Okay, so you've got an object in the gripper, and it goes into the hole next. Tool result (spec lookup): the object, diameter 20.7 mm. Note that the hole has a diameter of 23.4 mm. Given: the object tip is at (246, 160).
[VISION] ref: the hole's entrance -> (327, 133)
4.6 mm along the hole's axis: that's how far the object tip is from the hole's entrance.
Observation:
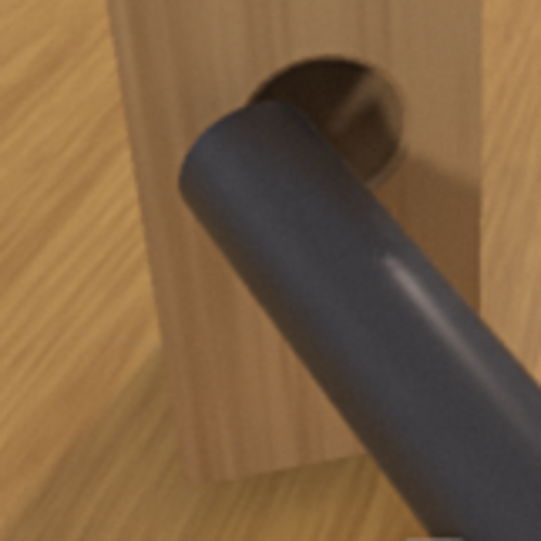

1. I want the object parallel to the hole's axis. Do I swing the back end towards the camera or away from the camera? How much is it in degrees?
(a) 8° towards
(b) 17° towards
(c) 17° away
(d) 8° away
b
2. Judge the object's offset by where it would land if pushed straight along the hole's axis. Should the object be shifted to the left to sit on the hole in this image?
No
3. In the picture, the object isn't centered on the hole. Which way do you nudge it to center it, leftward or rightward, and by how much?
Rightward, 12.0 mm
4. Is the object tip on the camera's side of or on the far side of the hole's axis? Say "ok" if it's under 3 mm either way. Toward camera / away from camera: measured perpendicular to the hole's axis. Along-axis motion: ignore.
ok
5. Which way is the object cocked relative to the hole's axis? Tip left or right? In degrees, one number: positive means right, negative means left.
-19
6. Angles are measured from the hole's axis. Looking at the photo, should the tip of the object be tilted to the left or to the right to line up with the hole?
To the right.
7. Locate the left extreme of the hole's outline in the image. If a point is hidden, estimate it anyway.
(248, 152)
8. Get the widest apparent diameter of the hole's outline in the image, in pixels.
161
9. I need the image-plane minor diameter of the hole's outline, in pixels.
136
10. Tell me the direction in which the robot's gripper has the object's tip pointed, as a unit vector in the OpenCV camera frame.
[-0.62, -0.58, 0.53]
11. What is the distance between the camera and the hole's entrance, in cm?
18.2 cm
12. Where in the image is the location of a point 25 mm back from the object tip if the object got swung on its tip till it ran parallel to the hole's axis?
(265, 260)
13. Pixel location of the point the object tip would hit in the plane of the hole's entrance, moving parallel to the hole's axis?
(243, 144)
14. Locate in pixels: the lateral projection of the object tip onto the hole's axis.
(332, 149)
